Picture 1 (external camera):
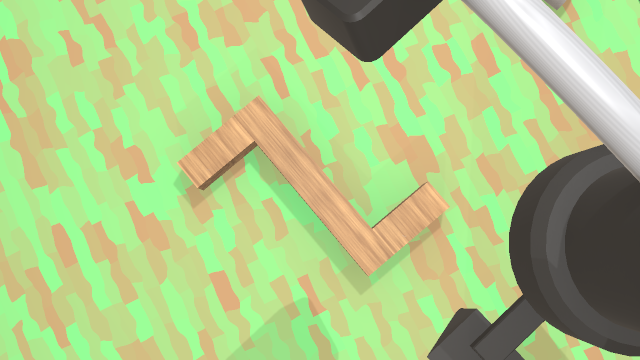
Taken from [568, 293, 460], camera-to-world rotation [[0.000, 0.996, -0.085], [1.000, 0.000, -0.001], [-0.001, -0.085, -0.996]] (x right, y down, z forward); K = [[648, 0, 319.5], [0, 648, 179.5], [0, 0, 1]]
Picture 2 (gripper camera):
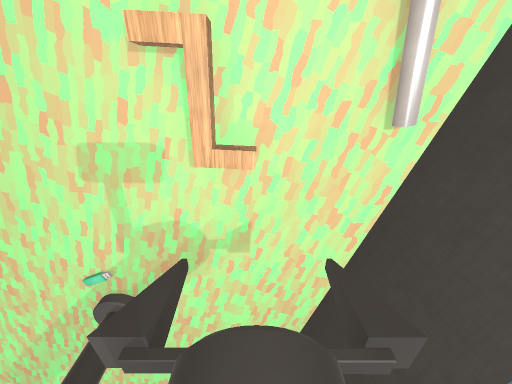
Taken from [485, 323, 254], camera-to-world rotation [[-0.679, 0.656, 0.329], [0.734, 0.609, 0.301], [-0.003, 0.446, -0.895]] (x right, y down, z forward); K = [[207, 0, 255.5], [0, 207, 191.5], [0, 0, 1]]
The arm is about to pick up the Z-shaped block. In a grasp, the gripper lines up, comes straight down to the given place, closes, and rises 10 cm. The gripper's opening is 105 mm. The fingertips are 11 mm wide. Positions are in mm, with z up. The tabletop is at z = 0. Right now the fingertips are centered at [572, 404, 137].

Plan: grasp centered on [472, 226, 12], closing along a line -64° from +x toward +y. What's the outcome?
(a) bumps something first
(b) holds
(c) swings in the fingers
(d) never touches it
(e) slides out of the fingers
d
